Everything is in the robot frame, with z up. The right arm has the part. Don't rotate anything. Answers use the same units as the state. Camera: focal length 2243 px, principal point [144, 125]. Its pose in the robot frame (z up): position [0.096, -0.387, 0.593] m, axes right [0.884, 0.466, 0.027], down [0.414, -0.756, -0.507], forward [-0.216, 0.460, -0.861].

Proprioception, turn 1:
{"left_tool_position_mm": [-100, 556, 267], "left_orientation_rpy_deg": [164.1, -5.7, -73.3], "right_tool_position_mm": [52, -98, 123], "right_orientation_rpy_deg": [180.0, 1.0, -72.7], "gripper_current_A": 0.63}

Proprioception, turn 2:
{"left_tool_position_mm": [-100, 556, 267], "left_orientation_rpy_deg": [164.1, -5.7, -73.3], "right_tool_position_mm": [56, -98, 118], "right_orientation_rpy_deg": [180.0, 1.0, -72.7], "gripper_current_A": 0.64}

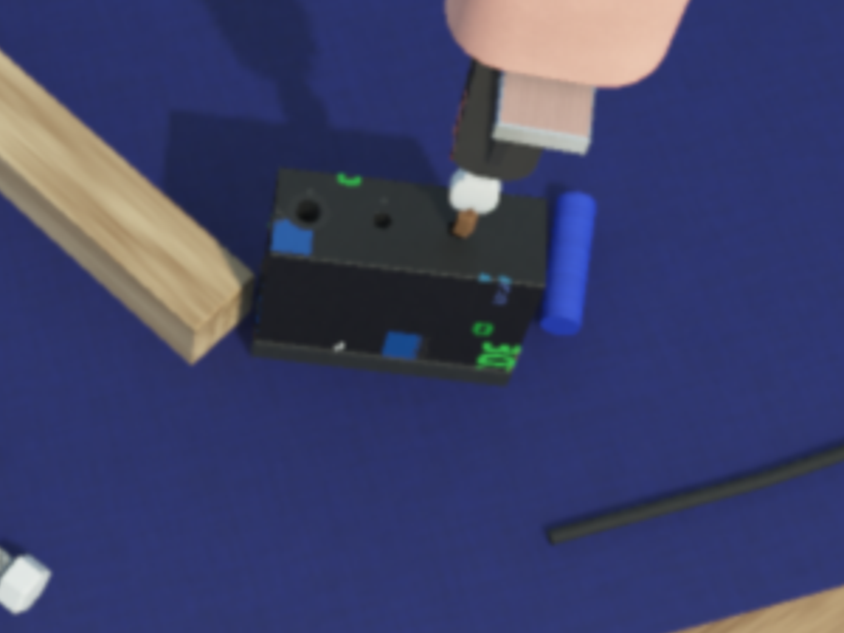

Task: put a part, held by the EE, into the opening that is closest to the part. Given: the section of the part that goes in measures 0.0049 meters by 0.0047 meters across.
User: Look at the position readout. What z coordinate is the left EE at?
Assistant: 267
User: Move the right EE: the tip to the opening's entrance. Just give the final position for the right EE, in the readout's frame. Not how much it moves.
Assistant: [54, -97, 115]
